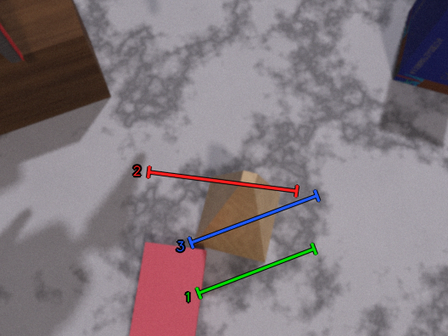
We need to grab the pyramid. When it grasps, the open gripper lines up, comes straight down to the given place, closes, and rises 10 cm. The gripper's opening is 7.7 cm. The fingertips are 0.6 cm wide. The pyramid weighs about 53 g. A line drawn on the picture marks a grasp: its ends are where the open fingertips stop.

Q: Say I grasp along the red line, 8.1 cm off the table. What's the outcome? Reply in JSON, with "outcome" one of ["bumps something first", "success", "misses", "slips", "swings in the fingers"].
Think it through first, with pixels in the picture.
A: Open fingertips: (148, 172) and (296, 191)
Way in: clear.
The fingers overlap it by 1.3 cm from their tips.
Width at the pads: 1.4 cm
Once gripped, the pads press on it about 15° from head-on.
Weight: about 53 g
Center of mass: (240, 209), 0.1 cm horizontally from the middle of where it's gripped
The pads can hold that.
Answer: {"outcome": "success"}
